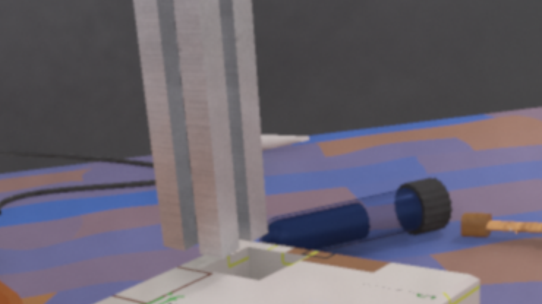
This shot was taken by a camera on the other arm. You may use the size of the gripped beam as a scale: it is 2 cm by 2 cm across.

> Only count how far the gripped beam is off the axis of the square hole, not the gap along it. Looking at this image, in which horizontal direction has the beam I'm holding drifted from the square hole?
To the left.
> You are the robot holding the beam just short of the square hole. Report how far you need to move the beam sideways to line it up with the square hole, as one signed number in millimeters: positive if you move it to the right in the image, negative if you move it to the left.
+9.4 mm
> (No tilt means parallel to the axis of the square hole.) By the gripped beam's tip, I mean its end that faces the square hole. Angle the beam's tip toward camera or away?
toward
